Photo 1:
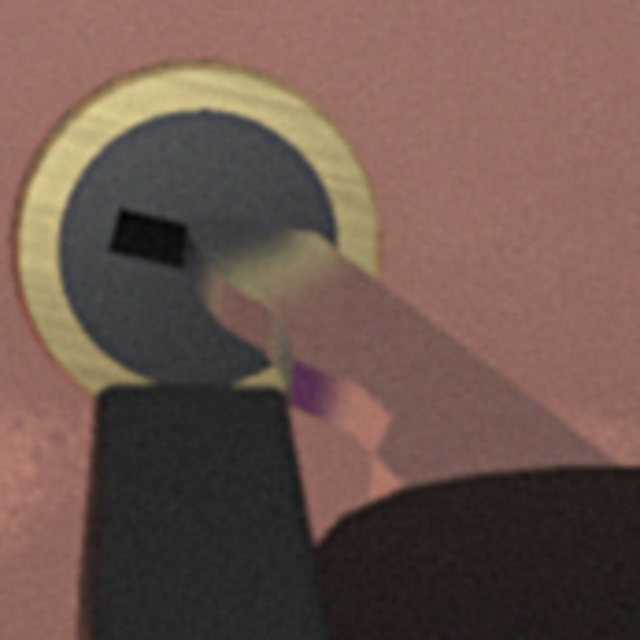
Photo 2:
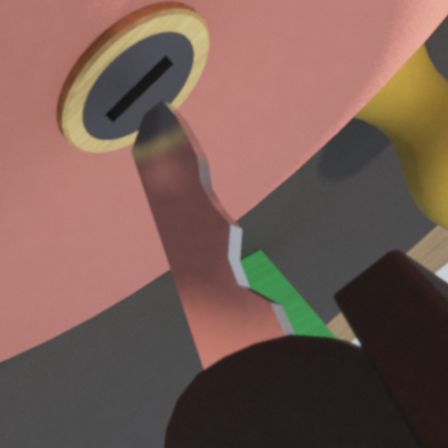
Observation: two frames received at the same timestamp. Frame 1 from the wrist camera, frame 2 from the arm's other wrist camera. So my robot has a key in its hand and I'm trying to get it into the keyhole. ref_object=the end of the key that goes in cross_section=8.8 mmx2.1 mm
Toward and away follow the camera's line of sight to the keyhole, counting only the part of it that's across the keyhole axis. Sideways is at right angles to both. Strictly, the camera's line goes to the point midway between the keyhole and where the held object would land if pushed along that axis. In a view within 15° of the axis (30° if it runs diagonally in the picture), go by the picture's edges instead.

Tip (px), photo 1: (209, 238)
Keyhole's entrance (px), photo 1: (197, 249)
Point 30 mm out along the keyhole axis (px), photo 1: (314, 384)
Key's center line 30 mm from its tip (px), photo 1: (527, 518)
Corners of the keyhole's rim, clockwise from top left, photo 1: (118, 207), (288, 247), (276, 292), (107, 252)
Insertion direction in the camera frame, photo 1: [0.01, -0.11, 0.99]
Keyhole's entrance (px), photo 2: (138, 89)
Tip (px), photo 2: (158, 110)
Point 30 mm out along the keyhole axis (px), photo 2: (316, 292)
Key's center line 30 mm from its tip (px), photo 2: (250, 358)
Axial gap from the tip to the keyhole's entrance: 3.2 mm
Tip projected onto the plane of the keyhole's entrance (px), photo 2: (142, 92)
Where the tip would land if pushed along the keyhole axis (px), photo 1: (200, 229)
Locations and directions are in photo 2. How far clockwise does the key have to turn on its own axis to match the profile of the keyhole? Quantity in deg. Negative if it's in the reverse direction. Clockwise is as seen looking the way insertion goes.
13.1
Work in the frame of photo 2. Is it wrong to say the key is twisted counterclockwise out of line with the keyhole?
No
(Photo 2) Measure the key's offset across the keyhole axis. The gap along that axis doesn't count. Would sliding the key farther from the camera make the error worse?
Yes
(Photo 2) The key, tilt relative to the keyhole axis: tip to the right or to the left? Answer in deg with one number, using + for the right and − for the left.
16.1
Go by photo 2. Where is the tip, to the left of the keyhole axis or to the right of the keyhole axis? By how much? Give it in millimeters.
Right, 0.2 mm
